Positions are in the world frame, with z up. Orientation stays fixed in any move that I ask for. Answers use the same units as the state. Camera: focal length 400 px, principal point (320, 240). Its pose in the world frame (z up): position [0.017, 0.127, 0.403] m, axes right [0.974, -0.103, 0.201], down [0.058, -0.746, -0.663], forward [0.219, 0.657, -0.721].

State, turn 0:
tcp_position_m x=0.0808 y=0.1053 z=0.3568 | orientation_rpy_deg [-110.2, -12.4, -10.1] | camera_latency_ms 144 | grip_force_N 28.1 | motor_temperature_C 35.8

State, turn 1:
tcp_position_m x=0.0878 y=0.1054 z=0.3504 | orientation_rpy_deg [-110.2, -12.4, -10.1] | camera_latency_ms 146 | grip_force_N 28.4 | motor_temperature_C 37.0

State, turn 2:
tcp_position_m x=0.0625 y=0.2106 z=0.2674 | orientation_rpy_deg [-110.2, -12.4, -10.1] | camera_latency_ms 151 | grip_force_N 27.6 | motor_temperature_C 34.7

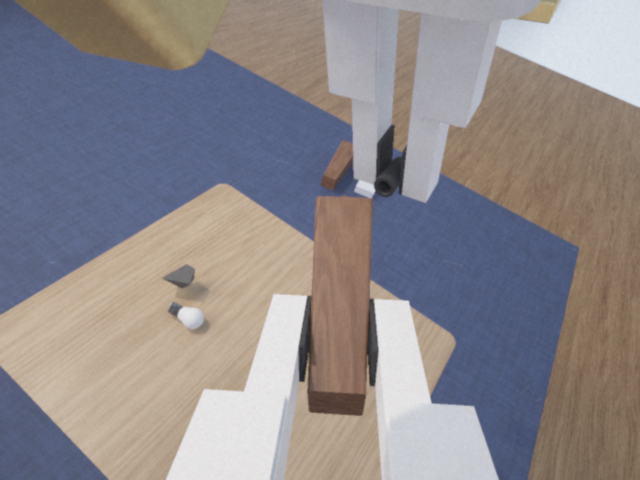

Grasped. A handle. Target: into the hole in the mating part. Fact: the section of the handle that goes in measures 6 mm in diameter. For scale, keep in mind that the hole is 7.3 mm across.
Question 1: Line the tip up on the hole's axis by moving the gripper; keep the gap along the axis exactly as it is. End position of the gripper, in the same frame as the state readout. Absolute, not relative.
x=0.0739 y=0.2011 z=0.2778
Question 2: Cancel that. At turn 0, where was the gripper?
x=0.0808 y=0.1053 z=0.3568
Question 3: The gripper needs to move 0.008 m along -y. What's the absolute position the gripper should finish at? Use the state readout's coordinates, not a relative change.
x=0.0625 y=0.2026 z=0.2674
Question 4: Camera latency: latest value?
151 ms
